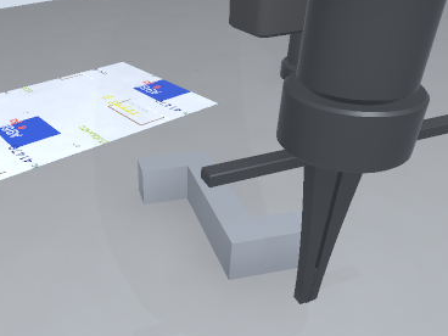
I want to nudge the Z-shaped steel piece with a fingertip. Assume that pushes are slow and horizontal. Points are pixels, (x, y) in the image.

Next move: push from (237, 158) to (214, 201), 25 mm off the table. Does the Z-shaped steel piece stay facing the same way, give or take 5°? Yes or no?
No
